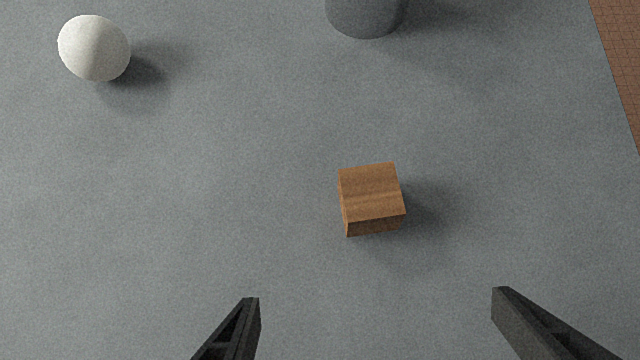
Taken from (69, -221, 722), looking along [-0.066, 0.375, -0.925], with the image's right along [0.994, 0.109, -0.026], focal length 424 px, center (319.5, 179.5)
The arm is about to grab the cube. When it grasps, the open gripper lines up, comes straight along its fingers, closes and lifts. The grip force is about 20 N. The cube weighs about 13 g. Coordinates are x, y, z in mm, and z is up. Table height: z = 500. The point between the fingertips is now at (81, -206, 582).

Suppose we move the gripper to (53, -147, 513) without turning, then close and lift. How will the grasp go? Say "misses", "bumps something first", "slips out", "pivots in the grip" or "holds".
bumps something first
